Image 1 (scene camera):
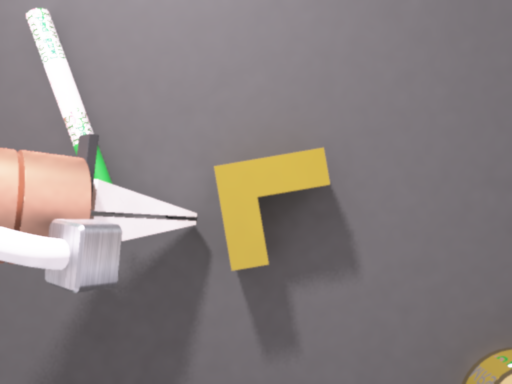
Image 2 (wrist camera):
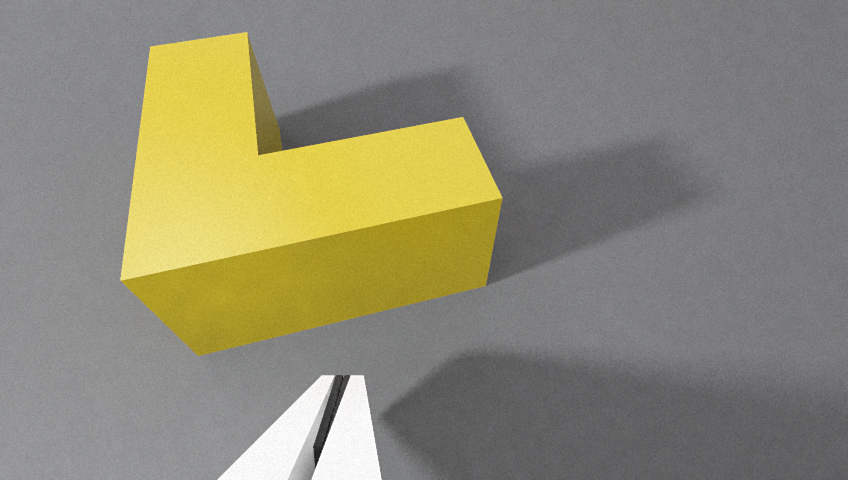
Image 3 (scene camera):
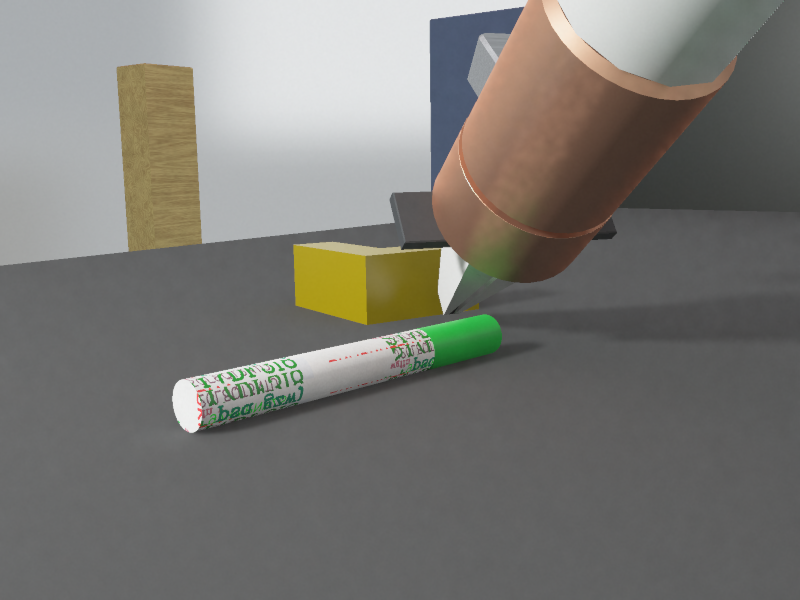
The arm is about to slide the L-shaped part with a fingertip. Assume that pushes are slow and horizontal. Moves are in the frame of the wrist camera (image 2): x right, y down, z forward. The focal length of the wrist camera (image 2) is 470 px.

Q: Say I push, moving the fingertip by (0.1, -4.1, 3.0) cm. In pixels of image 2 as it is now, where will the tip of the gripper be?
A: (366, 202)

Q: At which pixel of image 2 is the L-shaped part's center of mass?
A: (281, 197)

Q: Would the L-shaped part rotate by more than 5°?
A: Yes.
